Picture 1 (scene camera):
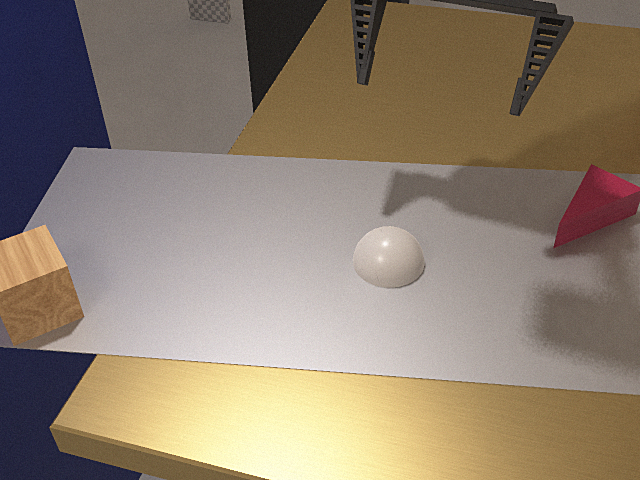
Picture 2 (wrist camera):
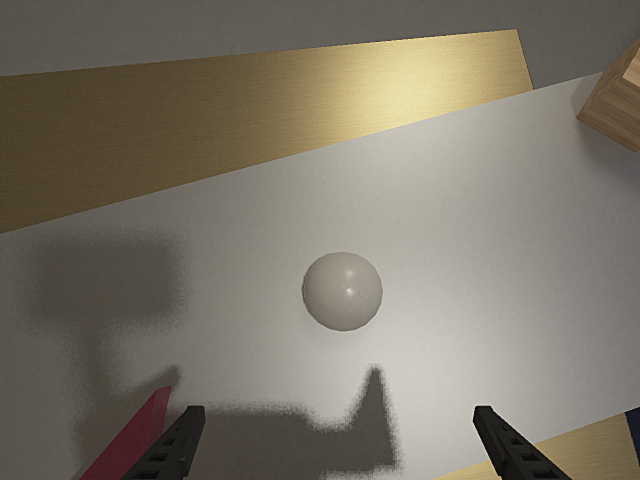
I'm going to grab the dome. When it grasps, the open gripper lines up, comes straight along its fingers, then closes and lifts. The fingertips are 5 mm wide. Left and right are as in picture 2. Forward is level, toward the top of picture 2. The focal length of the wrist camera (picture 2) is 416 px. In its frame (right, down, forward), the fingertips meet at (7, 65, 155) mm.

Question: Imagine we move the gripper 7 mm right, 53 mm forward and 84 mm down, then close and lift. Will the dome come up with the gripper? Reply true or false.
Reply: false
